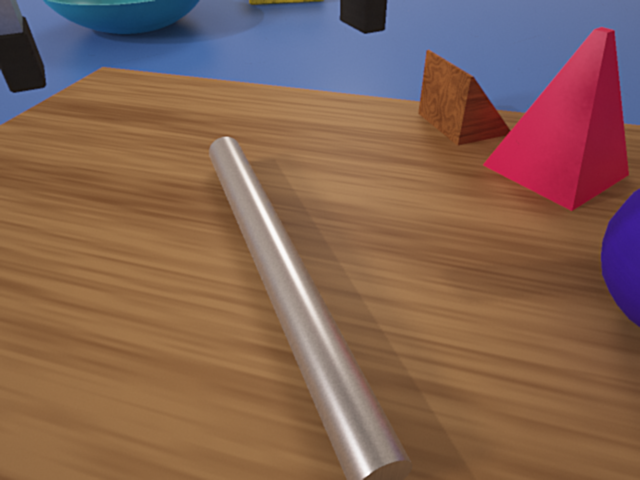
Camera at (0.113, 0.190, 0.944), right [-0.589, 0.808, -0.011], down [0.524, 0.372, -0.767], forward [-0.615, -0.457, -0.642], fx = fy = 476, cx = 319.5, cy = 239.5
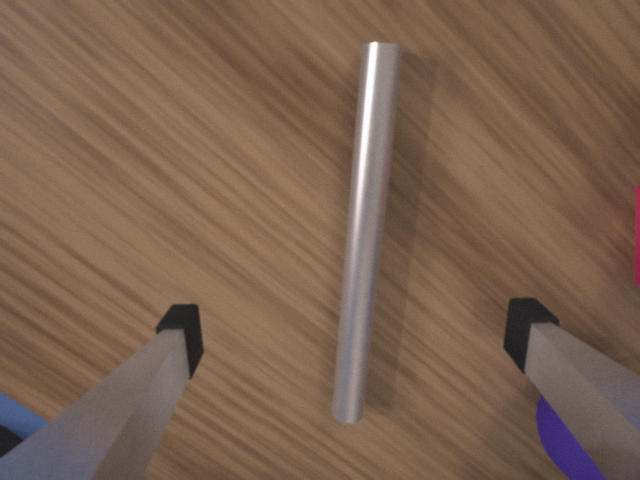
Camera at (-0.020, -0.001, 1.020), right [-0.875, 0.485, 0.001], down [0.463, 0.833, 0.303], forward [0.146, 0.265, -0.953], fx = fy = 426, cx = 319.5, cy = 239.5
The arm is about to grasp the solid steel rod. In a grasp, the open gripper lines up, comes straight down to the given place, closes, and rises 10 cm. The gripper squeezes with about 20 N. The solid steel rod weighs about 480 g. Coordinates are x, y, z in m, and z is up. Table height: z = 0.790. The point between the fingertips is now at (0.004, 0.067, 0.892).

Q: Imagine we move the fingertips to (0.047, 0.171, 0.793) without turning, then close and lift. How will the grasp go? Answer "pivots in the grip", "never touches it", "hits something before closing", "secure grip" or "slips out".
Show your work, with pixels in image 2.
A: Open fingertips: (277, 406) and (437, 403)
Their height above the table: 0.003 m
Way in: clear.
The fingers overlap it by 0.017 m from their tips.
Width at the pads: 0.019 m
Once gripped, the pads press on it head-on.
Weight: about 480 g
Center of mass: (362, 254), 0.102 m horizontally from the middle of where it's gripped
That's more twist than the pads can resist.
Answer: pivots in the grip

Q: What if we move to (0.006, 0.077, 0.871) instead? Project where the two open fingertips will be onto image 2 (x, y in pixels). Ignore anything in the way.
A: (226, 324) and (487, 319)
